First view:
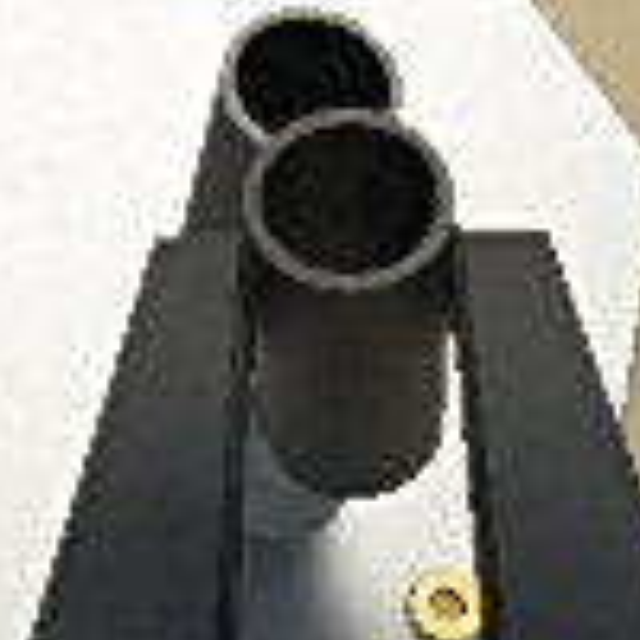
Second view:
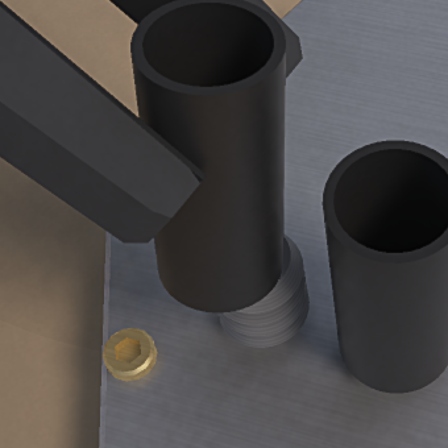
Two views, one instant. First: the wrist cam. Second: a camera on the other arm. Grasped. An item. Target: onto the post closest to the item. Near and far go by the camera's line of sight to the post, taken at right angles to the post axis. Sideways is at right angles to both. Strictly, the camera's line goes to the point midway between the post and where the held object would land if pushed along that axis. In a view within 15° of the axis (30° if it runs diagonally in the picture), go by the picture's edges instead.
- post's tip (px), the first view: [306, 407]
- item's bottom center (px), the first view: [354, 418]
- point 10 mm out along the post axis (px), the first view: [328, 349]
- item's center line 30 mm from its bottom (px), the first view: [349, 220]
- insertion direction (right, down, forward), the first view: [-0.14, 0.52, 0.84]
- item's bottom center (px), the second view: [220, 263]
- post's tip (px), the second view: [251, 256]
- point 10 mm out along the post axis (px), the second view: [241, 212]
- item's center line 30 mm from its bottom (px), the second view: [210, 67]
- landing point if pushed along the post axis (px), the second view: [223, 273]
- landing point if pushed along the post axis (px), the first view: [348, 431]

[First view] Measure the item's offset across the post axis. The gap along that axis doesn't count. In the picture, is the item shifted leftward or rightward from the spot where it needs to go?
It's shifted rightward.

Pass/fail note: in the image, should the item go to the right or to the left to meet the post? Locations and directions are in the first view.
To the left

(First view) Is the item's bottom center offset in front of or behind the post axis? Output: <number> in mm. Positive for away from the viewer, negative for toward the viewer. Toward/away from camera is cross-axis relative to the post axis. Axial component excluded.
-1

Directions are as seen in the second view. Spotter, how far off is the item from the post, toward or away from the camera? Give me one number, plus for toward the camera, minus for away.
+1 mm

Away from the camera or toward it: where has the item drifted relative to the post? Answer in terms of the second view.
Toward it

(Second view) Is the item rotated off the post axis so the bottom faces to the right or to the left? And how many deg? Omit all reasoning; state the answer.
left, 8°

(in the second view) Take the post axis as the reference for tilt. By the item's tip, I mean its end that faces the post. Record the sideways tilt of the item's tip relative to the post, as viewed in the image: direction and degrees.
Left, 8°
